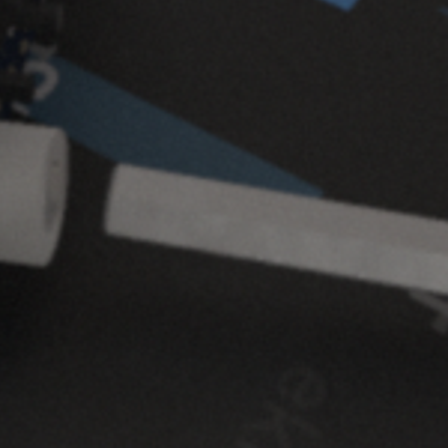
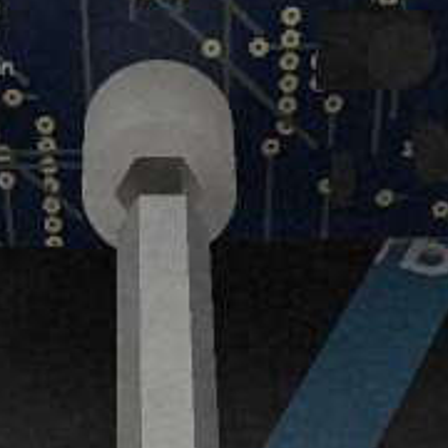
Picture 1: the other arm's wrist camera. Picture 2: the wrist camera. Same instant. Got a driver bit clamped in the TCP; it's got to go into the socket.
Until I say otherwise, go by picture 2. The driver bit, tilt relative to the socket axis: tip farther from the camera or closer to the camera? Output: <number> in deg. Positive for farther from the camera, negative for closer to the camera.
-5
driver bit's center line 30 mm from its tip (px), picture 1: (355, 243)
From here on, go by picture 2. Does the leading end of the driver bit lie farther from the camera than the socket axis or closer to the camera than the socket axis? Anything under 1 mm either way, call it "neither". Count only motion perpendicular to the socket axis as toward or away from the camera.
neither
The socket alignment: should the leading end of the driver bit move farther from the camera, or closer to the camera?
farther
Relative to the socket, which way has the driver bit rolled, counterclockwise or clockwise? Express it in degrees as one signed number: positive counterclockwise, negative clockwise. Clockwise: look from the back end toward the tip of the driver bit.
0
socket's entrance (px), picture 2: (159, 192)
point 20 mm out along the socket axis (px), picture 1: (214, 218)
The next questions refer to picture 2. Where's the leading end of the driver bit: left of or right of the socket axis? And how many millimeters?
0 mm
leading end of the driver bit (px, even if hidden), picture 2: (162, 225)
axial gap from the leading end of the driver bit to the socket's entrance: 7 mm
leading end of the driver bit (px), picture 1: (109, 199)
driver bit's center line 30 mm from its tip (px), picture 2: (167, 431)
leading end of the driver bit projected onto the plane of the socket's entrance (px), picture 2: (162, 187)
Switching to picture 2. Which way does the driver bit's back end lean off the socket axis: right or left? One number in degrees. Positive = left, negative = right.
0
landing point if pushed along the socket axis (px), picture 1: (52, 192)
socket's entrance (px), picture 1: (52, 197)
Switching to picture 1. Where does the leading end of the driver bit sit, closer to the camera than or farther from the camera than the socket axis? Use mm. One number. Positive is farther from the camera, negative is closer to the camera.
0
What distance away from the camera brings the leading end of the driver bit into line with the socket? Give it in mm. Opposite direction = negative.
0
